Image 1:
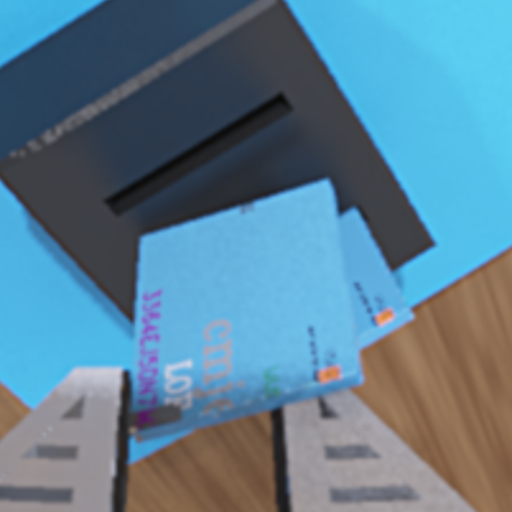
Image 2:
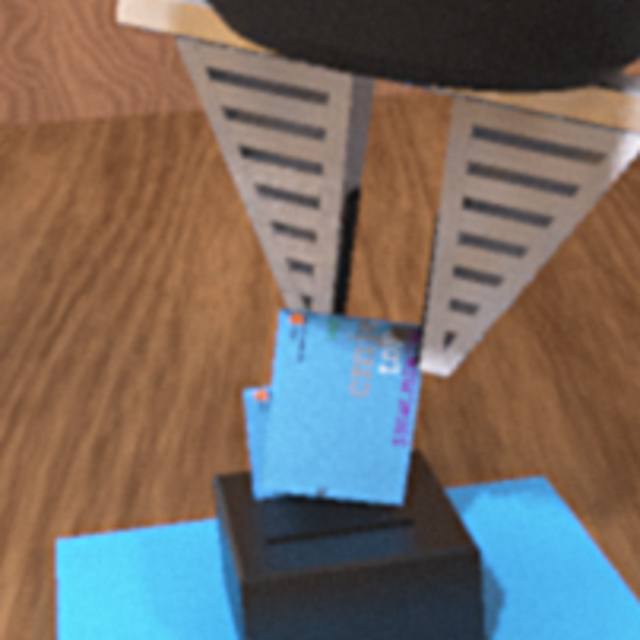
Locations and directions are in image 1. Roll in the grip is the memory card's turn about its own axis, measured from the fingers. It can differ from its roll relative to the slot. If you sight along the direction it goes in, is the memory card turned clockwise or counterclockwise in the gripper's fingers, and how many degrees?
Counterclockwise, 21 degrees
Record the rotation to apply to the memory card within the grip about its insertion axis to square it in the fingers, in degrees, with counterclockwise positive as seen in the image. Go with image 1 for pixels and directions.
-21°
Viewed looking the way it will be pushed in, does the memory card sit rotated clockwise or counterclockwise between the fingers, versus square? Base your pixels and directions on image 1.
counterclockwise
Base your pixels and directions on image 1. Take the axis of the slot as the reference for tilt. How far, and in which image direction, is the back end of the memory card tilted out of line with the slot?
11° to the left
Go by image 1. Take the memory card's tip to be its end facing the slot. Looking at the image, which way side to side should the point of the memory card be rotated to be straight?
Left
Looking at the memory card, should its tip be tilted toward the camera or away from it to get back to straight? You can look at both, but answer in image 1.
toward
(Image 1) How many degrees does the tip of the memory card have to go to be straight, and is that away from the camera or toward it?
4°, toward the camera
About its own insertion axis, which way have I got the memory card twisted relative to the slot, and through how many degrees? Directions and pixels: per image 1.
Clockwise, through 9 degrees.
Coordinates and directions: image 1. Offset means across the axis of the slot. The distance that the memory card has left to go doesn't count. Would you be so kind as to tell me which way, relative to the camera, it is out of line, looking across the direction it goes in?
Away from the camera
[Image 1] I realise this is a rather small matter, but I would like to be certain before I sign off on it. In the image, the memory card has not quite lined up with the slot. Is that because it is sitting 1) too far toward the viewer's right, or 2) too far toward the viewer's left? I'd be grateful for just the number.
1
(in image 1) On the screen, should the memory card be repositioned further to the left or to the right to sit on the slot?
It should be repositioned further to the left.
